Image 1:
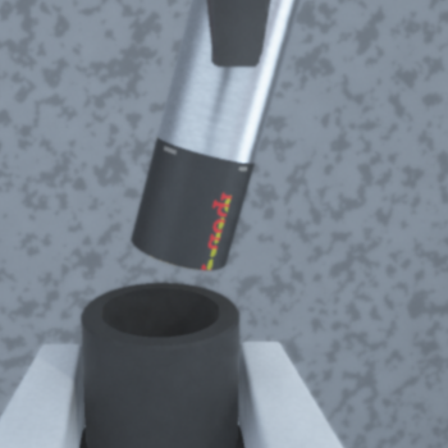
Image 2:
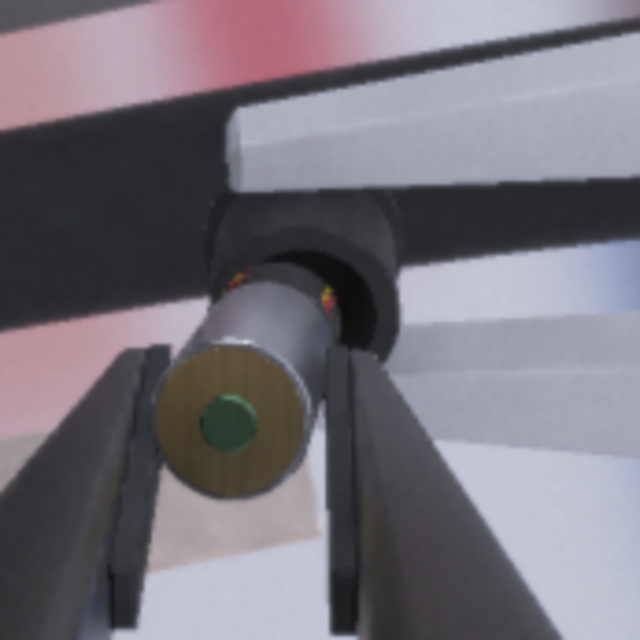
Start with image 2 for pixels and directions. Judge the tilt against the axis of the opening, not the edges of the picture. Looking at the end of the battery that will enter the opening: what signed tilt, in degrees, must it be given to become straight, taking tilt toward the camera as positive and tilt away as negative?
15°
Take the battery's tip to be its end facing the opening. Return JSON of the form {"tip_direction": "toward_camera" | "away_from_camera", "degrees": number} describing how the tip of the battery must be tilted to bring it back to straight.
{"tip_direction": "toward_camera", "degrees": 15}
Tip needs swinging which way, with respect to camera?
Toward the camera.
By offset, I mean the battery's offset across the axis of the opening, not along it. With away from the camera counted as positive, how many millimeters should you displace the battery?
2.5 mm
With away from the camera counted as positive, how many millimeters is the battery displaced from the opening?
-2.5 mm
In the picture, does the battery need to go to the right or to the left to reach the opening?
It needs to go to the right.
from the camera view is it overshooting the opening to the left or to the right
to the left
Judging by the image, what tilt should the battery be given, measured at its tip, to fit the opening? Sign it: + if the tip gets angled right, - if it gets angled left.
-4°
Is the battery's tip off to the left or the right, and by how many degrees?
The right, 4°
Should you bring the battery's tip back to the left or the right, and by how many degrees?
The left, 4°
